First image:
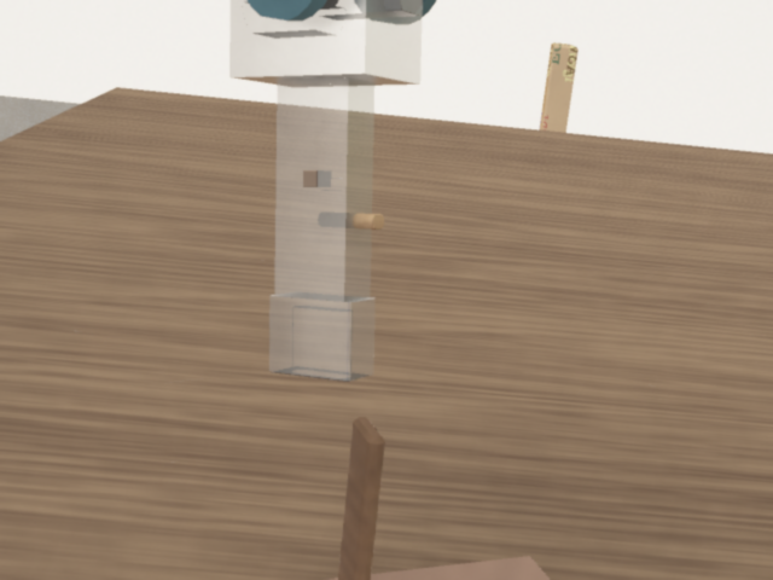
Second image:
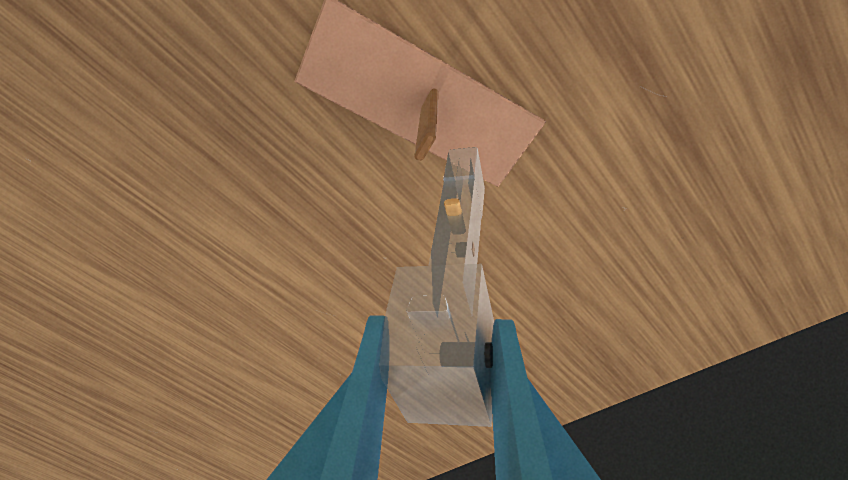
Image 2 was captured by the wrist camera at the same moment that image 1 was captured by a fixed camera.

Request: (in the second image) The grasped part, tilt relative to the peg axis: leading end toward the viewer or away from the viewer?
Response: toward
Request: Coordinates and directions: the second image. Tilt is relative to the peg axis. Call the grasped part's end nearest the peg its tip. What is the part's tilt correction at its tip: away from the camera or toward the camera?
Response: The tip needs 11° away from the camera.
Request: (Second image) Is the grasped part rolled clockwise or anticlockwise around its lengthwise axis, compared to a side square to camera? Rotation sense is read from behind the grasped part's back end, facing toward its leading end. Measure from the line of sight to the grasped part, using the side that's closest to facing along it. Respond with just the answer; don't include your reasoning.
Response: anticlockwise
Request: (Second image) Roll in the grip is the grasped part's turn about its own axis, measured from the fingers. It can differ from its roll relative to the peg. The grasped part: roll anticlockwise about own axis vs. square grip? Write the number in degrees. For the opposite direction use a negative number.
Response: 12
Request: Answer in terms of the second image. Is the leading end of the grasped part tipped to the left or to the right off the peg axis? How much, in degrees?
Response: right, 6°
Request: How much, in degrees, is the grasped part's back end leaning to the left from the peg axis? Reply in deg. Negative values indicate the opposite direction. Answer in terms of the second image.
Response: 6
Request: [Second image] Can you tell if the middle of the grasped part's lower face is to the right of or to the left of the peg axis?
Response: right
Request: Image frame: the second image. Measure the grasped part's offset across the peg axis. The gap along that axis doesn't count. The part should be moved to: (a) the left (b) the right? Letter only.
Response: a
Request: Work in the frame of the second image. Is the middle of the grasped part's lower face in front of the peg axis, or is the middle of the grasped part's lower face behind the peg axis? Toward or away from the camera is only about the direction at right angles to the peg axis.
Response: behind
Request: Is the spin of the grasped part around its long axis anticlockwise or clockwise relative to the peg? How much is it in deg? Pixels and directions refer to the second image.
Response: anticlockwise, 40°
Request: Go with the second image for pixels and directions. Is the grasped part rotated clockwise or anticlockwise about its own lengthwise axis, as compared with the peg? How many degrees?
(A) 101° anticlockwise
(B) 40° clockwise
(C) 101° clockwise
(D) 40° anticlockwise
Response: D
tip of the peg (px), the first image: [369, 427]
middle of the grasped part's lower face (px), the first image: [321, 373]
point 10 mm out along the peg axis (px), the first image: [374, 376]
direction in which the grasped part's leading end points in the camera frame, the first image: [-0.02, 0.99, 0.10]
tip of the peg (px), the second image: [424, 147]
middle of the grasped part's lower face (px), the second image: [467, 169]
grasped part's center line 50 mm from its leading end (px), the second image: [449, 303]
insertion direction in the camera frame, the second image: [0.04, -0.60, 0.80]
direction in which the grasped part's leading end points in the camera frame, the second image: [0.14, -0.73, 0.67]
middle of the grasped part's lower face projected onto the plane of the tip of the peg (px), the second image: [466, 150]
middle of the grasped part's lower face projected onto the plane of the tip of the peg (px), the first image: [315, 445]
